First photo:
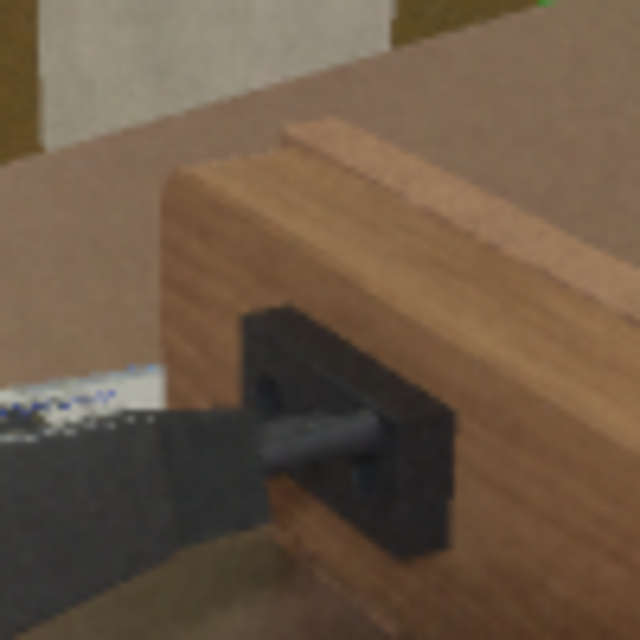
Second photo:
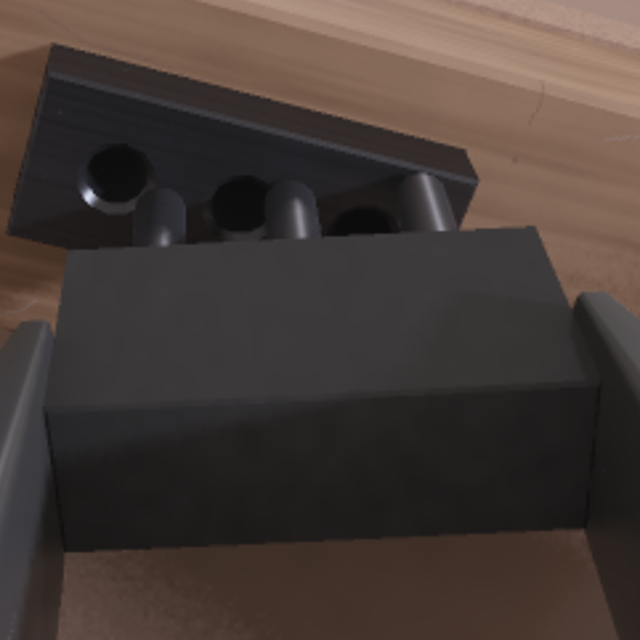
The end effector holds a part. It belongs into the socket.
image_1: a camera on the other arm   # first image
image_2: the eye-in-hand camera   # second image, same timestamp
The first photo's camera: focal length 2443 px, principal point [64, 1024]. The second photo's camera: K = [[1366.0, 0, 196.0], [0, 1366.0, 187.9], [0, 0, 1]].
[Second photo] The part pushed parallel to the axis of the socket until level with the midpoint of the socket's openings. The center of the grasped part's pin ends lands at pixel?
[289, 200]

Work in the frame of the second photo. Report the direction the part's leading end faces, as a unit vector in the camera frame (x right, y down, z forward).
[0.00, -0.48, 0.88]

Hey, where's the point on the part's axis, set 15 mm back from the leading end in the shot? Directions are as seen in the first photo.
[214, 458]

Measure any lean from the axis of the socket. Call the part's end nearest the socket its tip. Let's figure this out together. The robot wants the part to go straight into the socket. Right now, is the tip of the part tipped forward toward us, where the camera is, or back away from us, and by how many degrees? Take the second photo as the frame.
Forward toward us, 2 degrees.

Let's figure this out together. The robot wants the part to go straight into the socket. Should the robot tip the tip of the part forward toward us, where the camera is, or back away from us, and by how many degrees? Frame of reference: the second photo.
Back away from us, 2 degrees.

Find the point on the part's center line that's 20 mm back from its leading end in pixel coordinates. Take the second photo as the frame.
[304, 326]

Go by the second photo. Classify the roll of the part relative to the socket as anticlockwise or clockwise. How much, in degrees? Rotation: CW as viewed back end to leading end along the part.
19° anticlockwise

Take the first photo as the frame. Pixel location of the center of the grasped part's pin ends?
[326, 429]

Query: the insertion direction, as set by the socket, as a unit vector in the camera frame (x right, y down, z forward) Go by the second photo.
[-0.02, -0.44, 0.90]

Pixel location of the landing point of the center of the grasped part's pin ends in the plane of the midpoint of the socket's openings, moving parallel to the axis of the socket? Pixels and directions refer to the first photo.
[330, 428]

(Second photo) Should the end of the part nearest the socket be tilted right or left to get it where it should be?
left

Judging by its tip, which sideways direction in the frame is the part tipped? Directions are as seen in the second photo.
Right

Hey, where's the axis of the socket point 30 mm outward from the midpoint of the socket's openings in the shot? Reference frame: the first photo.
[90, 481]

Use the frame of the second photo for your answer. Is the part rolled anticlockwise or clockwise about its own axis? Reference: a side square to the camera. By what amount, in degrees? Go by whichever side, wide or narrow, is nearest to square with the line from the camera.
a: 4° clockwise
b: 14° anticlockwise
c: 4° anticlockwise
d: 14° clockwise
a

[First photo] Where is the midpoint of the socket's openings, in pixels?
[314, 433]

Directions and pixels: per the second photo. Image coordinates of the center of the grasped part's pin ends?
[289, 203]

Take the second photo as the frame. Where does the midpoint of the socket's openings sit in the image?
[241, 209]

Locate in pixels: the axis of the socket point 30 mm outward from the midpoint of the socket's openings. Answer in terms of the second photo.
[262, 395]

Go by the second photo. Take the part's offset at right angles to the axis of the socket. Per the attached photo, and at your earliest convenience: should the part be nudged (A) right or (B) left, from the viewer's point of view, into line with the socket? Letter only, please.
B

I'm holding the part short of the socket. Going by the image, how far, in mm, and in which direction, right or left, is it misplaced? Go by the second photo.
4.5 mm, right

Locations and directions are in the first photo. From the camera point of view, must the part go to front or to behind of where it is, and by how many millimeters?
To behind, 4.5 mm

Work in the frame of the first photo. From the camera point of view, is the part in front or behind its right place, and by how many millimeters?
In front, 4.5 mm
